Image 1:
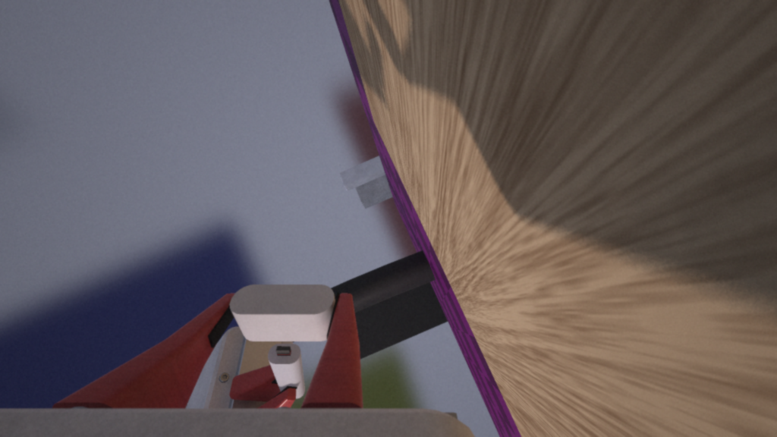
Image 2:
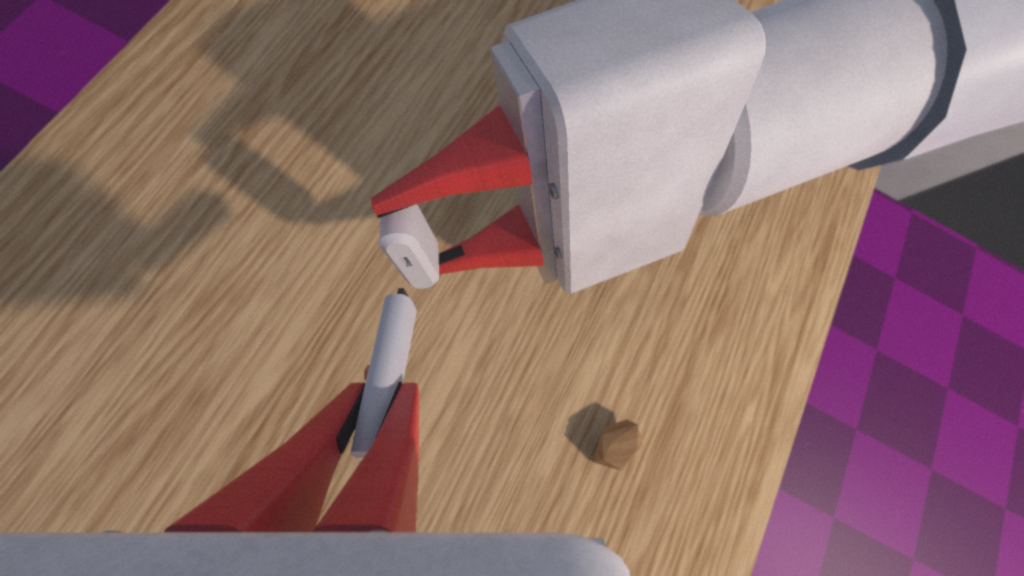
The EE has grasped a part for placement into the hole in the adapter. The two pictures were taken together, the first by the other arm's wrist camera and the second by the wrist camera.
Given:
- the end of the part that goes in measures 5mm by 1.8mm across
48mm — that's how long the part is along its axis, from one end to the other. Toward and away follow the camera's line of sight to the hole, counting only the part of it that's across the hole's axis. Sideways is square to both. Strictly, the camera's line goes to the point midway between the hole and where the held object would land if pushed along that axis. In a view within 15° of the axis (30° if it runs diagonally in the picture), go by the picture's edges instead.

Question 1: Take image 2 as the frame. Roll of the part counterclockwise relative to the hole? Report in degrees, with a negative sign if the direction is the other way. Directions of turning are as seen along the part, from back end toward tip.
-3
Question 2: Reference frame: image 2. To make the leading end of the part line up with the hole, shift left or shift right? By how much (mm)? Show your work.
Tip at (403, 292), hole at (406, 262)
Gap along the axis ≈ 12.6 mm
Pushed straight in, it lands at (404, 258)
Its miss has a component of 2.0 px left
Scale that way ≈ 3.17 px/mm
Offset = 2.0 / 3.17 = 0.6 mm
=> 0.6 mm right
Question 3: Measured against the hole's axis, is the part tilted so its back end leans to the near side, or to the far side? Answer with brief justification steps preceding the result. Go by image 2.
Tip at (403, 292)
30 mm back along its center line: (384, 385)
If it were straight, that would be at (401, 388)
The difference has a component of 2.6 px to the near side
At about 1.09 px/mm, that's 2.6 / 1.09 = 2.4 mm
Its back end leans asin(2.4 / 30) = 5° that way, so its tip points to the far side
=> Near side
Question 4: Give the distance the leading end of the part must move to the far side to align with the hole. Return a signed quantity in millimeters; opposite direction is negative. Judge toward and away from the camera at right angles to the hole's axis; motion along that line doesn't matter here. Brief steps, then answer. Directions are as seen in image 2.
Image 2: tip at (403, 292), hole at (406, 262)
Image 1: tip at (283, 348), hole at (281, 328)
Let g be the gap along the axis, d the offset away from image 2's camera, and s the offset to the right in image 2
s ≈ -0.6 mm
In image 2 it looks 9.4 mm out along the axis: 0.83 g + 0.55 d = 9.4
In image 1 it looks -1.9 mm across the axis (right is positive): 0.99 d - 0.16 s = -1.9
Solving: g = 12.7 mm, d = -2.0 mm
=> 2.0
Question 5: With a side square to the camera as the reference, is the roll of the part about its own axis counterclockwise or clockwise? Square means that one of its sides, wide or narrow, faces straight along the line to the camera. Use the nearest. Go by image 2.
Counterclockwise
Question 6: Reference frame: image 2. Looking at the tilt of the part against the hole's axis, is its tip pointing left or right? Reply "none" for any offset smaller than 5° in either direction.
Right
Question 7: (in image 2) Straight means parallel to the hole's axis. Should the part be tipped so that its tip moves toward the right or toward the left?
Its tip should move toward the left.
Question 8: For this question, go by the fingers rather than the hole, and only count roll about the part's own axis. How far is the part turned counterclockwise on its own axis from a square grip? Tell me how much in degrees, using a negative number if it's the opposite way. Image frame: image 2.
5
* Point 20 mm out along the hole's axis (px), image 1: (292, 358)
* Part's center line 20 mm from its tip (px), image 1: (288, 368)
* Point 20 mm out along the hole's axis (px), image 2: (405, 316)
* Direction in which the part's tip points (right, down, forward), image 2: [0.01, -0.81, 0.58]
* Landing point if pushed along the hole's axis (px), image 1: (275, 329)
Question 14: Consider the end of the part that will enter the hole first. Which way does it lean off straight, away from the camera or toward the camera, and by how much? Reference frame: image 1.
Toward the camera, 9°
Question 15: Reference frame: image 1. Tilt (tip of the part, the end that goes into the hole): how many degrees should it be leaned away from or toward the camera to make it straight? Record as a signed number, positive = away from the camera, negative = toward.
9°
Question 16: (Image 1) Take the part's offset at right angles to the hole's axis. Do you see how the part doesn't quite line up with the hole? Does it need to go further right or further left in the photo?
It needs to go further right.
